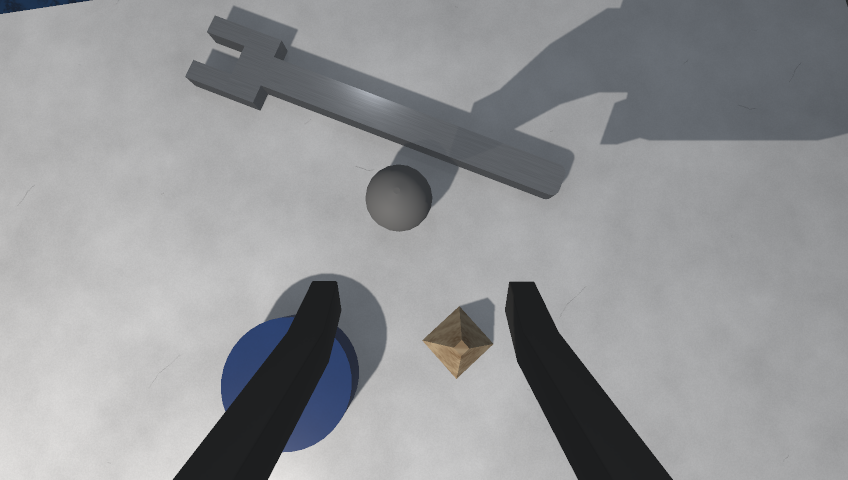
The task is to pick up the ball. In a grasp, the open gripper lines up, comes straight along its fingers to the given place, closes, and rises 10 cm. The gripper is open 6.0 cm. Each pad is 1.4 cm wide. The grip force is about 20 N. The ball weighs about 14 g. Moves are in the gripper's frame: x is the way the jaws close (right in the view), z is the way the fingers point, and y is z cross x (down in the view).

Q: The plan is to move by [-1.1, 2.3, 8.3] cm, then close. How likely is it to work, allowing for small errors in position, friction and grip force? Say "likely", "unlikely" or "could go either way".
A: unlikely

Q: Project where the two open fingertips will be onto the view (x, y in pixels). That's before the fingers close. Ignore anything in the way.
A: [349, 228] and [456, 228]
